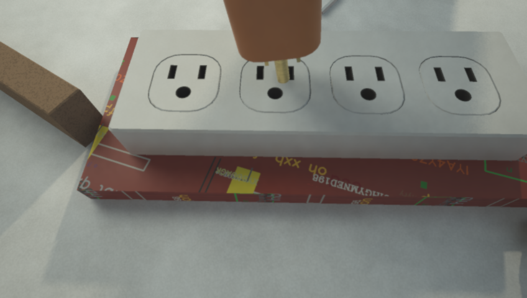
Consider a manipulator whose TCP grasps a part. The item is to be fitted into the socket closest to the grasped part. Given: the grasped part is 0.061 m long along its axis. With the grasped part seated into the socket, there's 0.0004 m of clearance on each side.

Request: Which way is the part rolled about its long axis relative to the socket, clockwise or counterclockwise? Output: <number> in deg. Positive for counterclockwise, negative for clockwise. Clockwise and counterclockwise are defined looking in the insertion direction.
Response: +1

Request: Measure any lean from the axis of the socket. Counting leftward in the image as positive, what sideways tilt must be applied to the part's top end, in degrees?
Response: -8°

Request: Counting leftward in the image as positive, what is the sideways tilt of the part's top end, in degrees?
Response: 8°

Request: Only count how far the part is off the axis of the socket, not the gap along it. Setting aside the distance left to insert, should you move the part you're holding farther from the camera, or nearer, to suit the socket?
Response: Nearer

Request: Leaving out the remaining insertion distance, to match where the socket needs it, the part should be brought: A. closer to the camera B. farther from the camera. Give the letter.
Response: A

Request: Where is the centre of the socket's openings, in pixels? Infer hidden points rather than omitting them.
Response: (275, 82)

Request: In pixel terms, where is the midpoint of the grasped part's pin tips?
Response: (282, 68)

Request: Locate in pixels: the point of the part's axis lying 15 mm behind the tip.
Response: (279, 38)

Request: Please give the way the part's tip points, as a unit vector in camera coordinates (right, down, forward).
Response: [0.15, 0.47, 0.87]

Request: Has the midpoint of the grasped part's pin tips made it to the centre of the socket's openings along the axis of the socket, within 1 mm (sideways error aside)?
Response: no

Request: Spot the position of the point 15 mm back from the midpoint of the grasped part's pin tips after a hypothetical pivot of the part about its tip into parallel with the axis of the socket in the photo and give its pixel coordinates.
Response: (284, 37)

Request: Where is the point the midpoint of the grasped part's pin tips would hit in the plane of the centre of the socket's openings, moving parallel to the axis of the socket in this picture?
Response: (282, 78)
